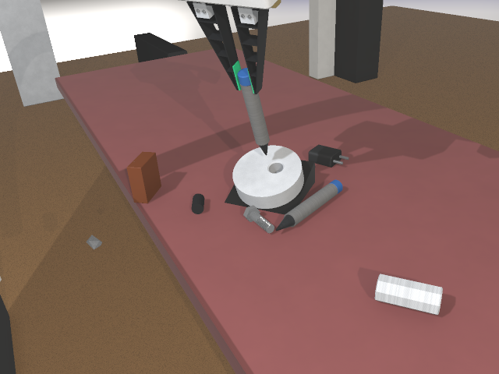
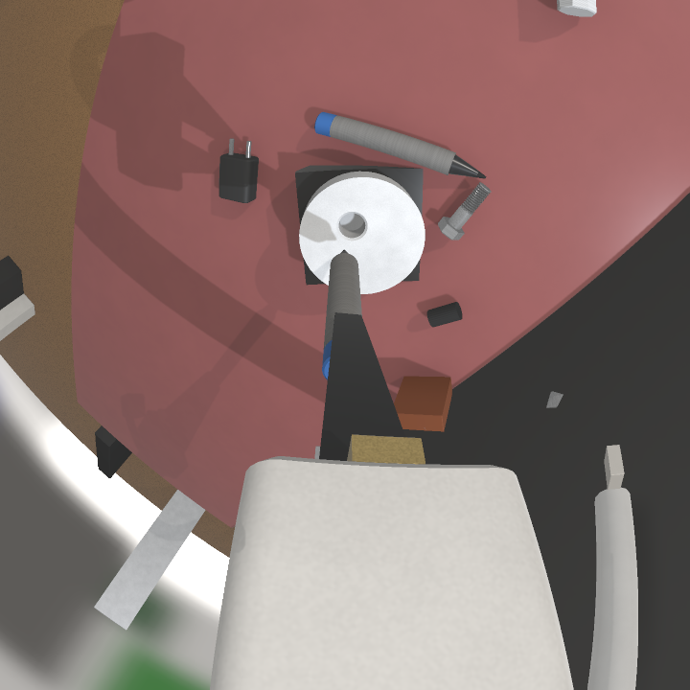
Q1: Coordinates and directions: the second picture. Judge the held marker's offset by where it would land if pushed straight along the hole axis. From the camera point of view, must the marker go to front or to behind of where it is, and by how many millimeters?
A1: To front, 14.1 mm
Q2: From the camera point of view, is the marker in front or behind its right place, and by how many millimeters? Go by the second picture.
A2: Behind, 14.1 mm
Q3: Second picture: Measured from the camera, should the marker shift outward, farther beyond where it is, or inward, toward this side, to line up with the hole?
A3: Inward
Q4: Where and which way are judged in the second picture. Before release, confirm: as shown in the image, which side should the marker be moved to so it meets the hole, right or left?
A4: Right
